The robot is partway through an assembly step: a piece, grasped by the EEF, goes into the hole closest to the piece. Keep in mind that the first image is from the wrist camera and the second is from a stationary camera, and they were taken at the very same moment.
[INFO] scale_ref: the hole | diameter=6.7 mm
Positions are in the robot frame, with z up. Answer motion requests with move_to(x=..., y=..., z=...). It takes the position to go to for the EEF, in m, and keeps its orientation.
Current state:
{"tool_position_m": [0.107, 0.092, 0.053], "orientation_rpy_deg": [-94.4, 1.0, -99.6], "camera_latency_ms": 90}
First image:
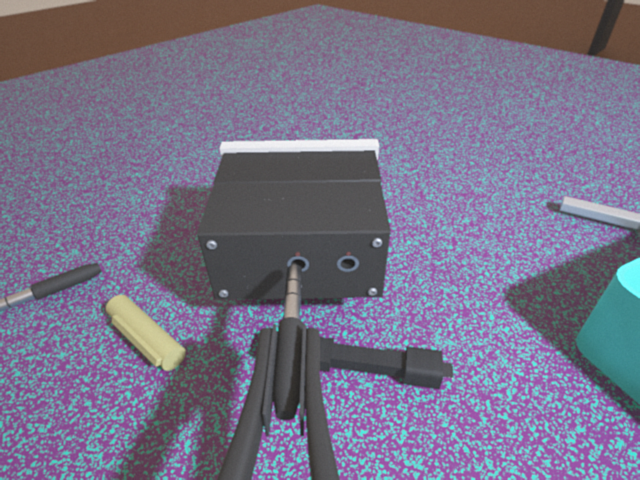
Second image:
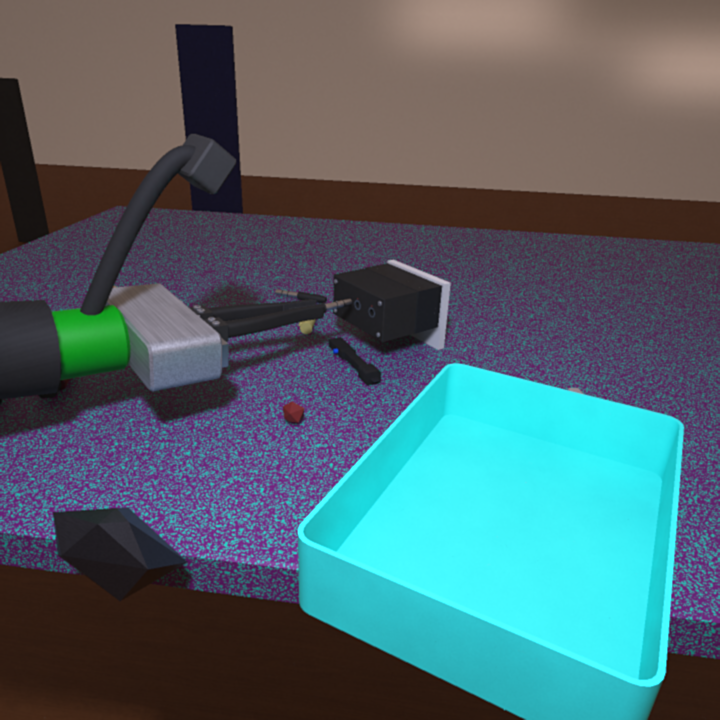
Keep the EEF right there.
move_to(x=0.107, y=0.092, z=0.053)

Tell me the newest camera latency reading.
90 ms
